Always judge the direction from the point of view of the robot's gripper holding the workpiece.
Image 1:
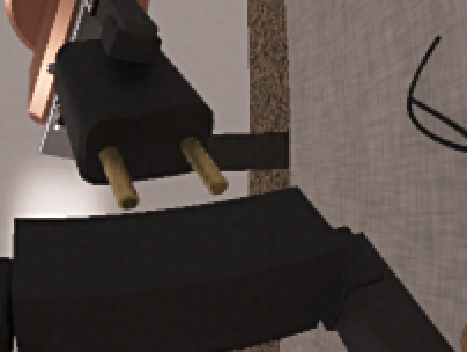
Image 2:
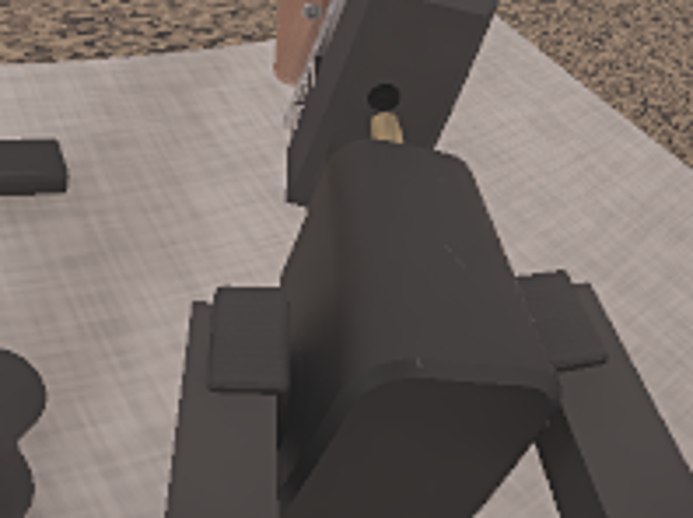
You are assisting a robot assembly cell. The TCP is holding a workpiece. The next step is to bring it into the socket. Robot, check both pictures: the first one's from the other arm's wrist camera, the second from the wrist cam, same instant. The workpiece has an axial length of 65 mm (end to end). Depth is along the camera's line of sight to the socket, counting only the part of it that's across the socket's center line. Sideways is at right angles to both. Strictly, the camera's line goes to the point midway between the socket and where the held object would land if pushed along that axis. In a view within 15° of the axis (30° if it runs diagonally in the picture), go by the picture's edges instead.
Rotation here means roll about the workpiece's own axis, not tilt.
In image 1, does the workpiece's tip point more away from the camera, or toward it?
Toward
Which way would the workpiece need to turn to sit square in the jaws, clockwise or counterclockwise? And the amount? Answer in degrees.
15° counterclockwise
